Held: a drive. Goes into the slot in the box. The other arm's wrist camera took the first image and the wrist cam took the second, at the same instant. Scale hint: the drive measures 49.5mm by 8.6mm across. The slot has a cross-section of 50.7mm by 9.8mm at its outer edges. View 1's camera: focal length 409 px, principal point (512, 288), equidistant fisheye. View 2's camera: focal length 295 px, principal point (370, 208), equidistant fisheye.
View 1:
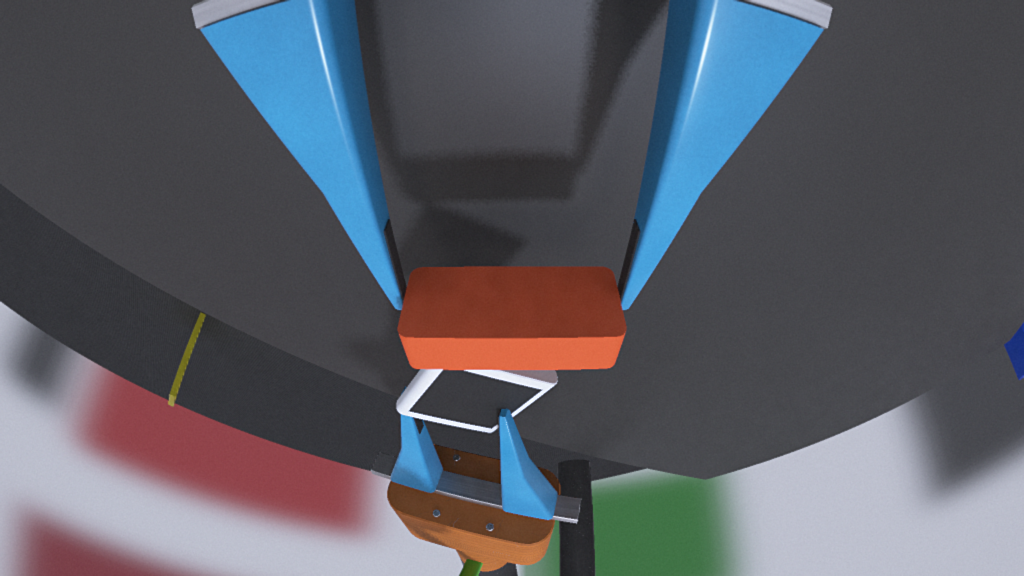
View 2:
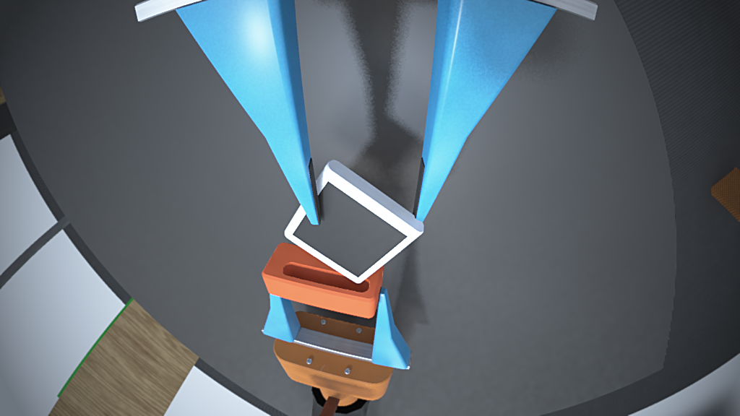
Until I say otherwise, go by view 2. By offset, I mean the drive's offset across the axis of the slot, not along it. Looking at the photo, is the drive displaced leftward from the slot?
No

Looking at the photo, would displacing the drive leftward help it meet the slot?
Yes

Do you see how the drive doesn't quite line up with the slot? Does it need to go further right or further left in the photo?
It needs to go further left.

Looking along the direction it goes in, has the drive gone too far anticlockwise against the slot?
No

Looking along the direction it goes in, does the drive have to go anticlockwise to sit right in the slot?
Yes

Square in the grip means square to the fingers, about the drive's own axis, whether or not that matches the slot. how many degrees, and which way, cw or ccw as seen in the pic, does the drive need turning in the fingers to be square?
18.9° ccw

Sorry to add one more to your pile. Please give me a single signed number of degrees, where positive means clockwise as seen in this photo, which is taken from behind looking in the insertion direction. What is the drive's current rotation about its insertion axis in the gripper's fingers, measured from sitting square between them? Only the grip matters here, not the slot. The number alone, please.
18.9

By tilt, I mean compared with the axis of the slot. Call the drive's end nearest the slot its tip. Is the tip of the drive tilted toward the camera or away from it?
away

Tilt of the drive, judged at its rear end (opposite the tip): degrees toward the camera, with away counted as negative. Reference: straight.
14.5°

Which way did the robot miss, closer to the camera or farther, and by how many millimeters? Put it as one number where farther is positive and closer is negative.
+3 mm

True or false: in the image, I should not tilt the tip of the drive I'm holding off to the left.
True

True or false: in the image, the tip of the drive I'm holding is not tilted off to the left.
False
